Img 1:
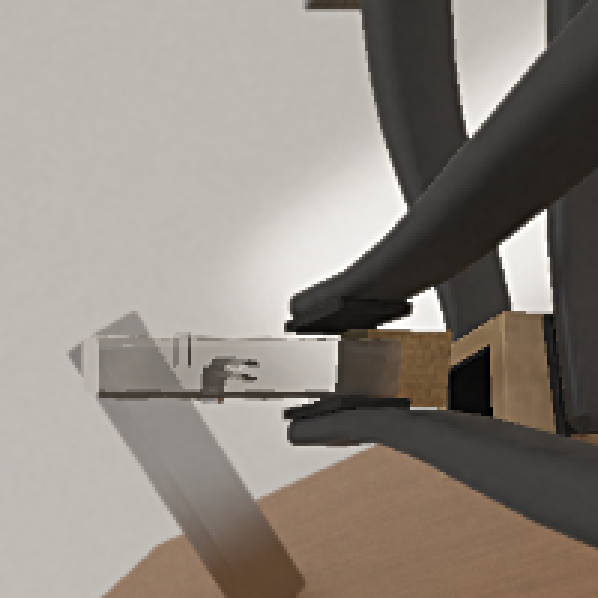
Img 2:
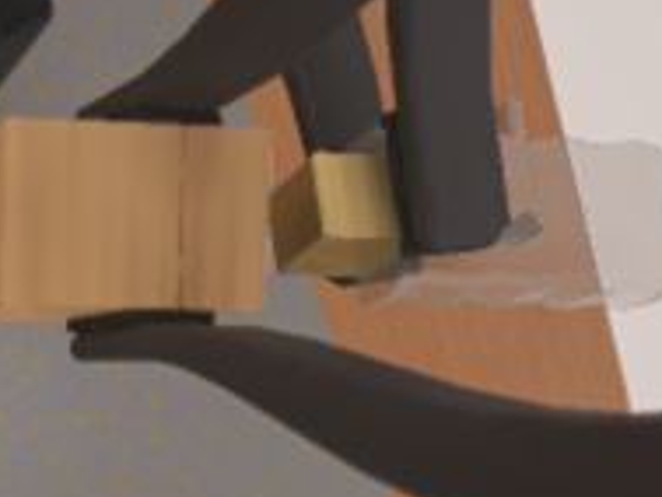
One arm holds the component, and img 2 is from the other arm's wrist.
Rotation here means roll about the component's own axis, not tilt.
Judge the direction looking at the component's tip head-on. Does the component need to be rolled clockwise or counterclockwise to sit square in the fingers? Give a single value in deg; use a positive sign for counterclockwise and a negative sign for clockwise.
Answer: -10
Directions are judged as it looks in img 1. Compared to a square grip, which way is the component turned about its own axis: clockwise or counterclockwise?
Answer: Clockwise
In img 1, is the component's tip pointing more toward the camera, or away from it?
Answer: Away
